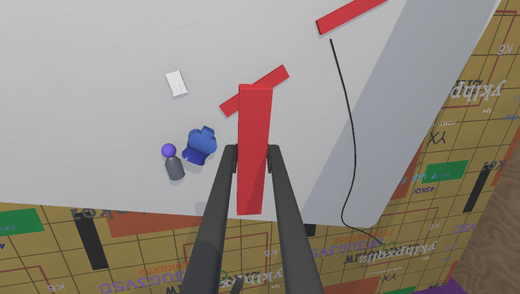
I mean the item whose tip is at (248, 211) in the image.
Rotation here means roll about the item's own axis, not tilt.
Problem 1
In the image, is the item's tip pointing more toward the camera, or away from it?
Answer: away
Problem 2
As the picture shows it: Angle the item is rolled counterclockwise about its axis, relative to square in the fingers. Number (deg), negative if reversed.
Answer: 6
